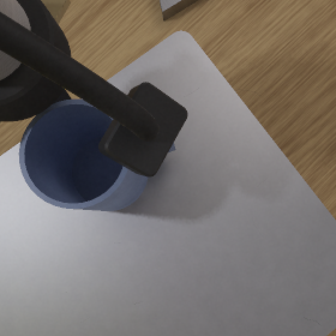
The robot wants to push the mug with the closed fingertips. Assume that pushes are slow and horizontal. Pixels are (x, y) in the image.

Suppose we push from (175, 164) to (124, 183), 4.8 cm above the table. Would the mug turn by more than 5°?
Yes
